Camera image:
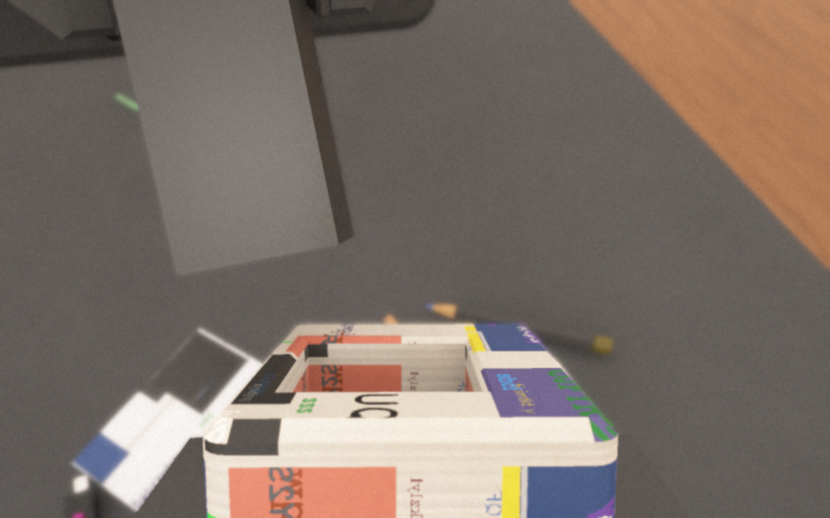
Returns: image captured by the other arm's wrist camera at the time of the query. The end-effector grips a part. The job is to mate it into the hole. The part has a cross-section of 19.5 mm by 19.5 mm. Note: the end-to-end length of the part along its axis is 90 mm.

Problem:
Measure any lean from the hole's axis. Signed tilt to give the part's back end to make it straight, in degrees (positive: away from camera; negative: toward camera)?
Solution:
-3°

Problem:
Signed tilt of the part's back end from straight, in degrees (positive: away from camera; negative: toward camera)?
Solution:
+3°

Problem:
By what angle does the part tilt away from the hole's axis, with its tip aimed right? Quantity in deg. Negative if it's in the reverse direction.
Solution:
11

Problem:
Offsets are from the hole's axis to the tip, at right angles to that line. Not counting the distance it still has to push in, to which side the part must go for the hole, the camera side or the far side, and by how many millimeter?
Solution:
To the camera side, 10 mm.

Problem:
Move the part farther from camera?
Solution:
No

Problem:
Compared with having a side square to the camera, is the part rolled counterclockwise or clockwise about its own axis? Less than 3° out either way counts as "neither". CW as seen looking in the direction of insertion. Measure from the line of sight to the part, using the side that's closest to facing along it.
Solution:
Clockwise

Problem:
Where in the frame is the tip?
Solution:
(276, 253)

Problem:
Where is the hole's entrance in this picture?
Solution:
(383, 359)

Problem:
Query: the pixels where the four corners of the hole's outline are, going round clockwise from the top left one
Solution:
(307, 338), (465, 337), (484, 389), (271, 389)

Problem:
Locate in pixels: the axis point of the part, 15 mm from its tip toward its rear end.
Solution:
(252, 142)

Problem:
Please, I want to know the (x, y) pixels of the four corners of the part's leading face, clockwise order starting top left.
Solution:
(176, 275), (227, 260), (354, 235), (338, 244)

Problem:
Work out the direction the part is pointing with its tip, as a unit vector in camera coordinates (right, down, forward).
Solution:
[0.19, 0.98, 0.09]

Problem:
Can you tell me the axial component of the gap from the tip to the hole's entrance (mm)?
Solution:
12

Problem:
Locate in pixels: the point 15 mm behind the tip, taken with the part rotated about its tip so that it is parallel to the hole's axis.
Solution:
(273, 140)

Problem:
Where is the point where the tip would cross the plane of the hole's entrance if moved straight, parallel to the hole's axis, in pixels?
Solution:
(278, 343)
